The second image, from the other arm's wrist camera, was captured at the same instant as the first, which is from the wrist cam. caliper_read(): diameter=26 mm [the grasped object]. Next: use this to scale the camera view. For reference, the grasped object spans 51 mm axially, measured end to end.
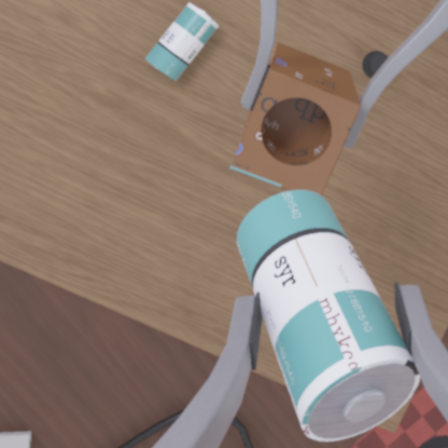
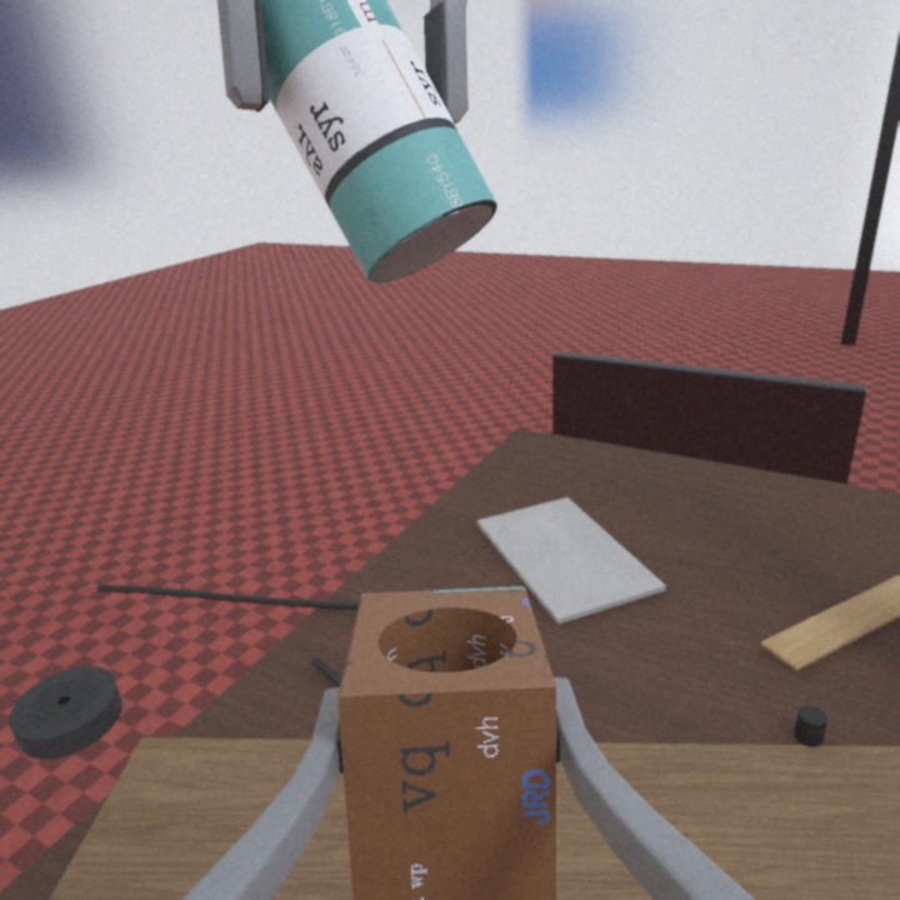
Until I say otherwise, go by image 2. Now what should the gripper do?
Tilt the grasped object's rear end 27° right and 12° toward the camera, pivoting on its tip. Shift the grasped object 0.0042 m toward the camera. Then push it straight in.
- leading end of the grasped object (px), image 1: [284, 227]
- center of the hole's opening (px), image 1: [296, 132]
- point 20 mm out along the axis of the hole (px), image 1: [295, 149]
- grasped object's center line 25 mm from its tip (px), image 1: [319, 303]
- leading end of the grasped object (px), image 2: [433, 245]
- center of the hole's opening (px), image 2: [447, 637]
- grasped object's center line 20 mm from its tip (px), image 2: [378, 144]
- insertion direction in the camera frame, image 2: [0.03, 0.97, 0.22]
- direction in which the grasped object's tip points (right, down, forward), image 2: [0.48, 0.88, 0.02]
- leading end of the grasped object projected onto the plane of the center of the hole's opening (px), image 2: [448, 627]
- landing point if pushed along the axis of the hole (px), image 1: [291, 141]
